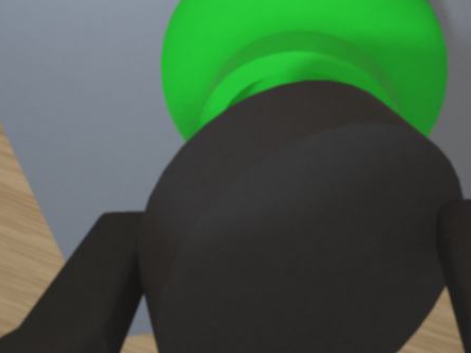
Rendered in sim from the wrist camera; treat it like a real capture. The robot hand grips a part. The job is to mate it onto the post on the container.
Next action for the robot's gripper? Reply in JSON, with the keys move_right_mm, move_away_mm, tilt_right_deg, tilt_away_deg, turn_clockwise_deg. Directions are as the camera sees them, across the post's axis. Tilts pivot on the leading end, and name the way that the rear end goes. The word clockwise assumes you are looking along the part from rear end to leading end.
{"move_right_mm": 1.1, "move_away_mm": 2.4, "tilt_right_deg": -26, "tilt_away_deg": 4, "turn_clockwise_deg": 0}
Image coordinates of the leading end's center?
(288, 214)
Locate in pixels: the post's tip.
(299, 146)
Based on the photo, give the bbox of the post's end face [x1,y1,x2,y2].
[201, 57, 398, 226]
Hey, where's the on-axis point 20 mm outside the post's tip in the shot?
(295, 219)
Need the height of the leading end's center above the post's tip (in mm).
21.7 mm
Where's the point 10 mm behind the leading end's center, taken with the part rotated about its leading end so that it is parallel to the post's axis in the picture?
(284, 264)
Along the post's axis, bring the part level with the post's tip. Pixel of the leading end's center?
(295, 136)
